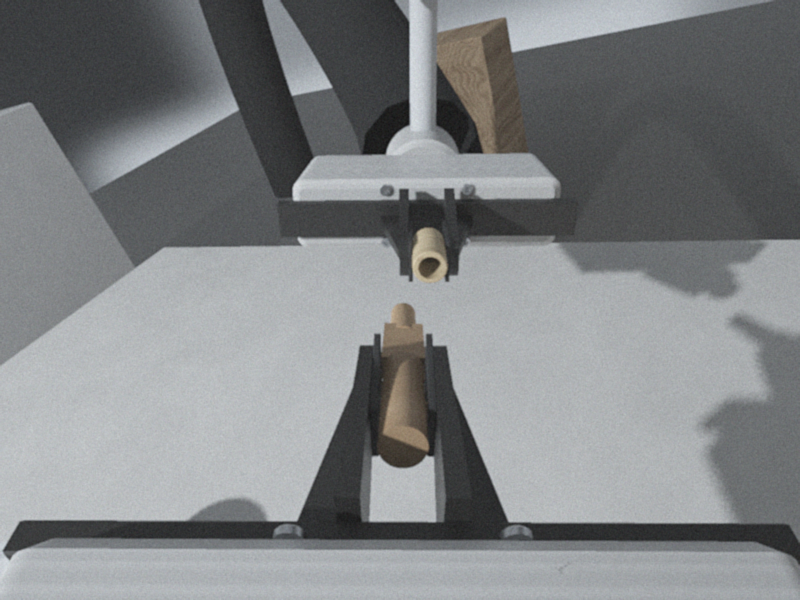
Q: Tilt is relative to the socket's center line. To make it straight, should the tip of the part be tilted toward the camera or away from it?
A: The tip should be tilted 5° toward the camera.

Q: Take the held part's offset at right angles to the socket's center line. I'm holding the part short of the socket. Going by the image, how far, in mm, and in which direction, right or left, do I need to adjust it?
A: 8.5 mm, right

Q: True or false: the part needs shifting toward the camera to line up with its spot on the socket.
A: True
